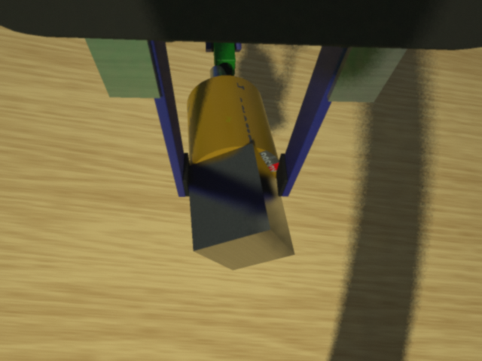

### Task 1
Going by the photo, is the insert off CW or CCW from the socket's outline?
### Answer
It's off 25° CCW.

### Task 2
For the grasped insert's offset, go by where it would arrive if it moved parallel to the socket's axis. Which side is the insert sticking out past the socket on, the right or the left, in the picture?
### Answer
left

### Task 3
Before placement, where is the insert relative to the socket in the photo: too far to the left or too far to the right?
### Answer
It's too far to the left.

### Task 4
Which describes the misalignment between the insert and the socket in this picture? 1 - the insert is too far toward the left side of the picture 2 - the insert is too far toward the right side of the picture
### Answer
1

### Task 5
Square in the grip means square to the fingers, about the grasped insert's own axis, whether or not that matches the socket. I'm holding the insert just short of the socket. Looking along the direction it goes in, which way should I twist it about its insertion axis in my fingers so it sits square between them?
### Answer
Clockwise

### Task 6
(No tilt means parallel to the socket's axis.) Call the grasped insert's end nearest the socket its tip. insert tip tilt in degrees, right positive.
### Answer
-4

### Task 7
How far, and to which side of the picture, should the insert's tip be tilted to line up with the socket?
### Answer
4° to the right

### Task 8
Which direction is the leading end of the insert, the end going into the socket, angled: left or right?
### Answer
left
